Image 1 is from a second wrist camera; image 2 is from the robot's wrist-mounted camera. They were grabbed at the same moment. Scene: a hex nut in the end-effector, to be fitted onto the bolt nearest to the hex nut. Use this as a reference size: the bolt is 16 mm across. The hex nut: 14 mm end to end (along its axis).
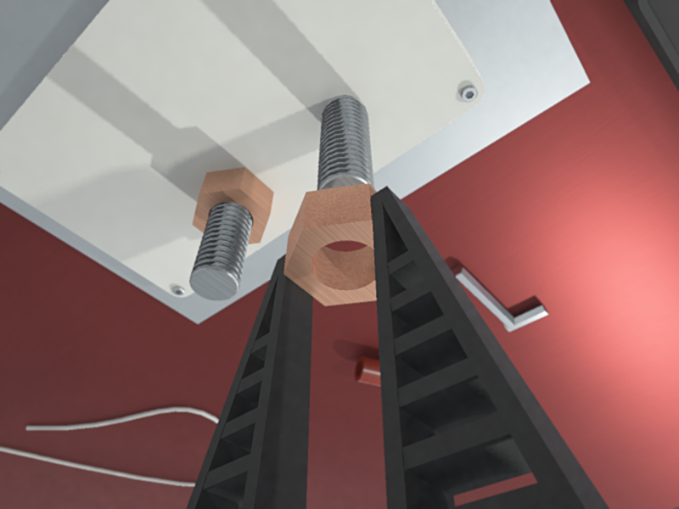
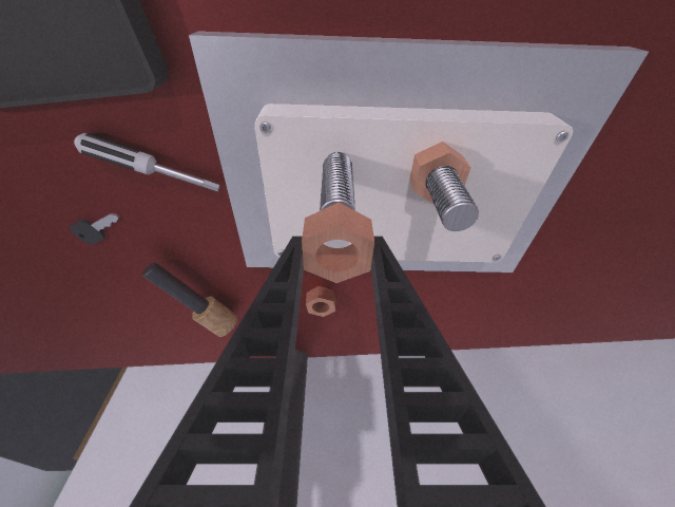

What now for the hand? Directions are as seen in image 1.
It's lined up and straight, so slide it straight on.
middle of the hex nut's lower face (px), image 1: (345, 228)
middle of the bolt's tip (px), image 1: (345, 199)
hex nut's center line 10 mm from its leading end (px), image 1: (346, 255)
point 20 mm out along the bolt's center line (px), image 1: (346, 250)
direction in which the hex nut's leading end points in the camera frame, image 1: [0.00, -0.68, 0.73]
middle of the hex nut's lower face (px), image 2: (337, 233)
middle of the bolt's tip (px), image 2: (337, 215)
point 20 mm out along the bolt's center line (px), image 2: (337, 246)
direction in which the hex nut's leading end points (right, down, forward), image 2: [0.00, -0.68, 0.73]
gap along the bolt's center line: 11.9 mm
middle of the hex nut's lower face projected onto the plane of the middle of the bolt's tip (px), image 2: (337, 215)
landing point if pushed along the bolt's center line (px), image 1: (345, 199)
